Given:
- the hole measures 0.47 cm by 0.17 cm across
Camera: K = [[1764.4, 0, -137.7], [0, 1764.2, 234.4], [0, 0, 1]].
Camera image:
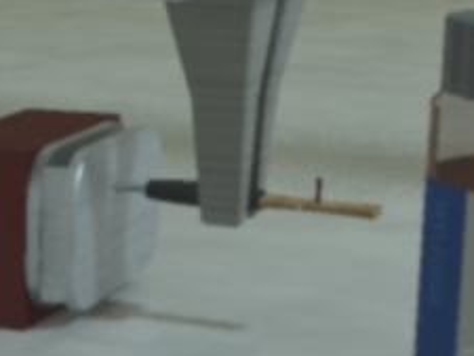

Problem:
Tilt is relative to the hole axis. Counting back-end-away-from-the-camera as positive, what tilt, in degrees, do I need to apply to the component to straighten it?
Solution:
4 degrees

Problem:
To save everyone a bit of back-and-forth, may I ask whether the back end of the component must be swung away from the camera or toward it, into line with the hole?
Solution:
Away

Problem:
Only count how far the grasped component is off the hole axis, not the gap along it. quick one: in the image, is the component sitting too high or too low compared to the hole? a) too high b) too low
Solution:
a

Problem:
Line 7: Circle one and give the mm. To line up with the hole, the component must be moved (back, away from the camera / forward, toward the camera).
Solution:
Back, away from the camera, 4.8 mm

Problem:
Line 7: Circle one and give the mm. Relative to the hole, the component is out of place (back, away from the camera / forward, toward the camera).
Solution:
Forward, toward the camera, 4.8 mm
